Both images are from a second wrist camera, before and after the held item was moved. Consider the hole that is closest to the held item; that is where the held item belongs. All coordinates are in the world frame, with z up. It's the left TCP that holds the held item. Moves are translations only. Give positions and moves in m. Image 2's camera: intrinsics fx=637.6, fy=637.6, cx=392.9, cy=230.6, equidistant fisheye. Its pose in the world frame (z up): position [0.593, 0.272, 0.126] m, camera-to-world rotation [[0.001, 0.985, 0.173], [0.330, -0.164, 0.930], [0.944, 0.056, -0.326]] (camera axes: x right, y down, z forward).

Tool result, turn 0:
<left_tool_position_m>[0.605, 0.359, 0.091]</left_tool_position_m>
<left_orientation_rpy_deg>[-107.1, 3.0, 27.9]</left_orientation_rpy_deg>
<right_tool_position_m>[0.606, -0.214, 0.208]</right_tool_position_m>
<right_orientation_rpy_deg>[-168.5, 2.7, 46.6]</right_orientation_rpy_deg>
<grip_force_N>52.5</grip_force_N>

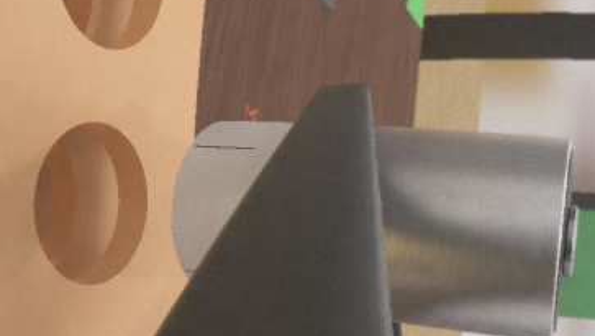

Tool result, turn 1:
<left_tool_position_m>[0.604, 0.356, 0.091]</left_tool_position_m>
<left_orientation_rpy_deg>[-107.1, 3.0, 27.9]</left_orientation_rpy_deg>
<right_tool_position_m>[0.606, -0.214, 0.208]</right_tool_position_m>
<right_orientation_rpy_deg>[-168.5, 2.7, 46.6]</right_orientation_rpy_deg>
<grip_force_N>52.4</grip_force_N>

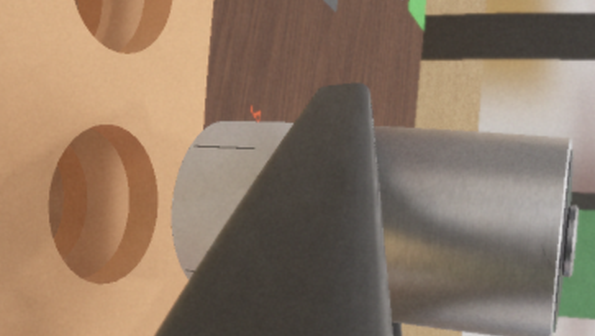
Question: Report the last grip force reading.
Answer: 52.4 N
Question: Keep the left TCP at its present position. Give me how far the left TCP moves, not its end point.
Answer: [0.000, 0.000, 0.000]
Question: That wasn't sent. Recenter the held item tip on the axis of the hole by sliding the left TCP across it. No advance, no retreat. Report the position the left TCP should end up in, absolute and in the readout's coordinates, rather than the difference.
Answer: [0.604, 0.353, 0.091]
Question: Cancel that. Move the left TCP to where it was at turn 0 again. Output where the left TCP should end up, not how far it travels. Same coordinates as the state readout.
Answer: [0.605, 0.359, 0.091]
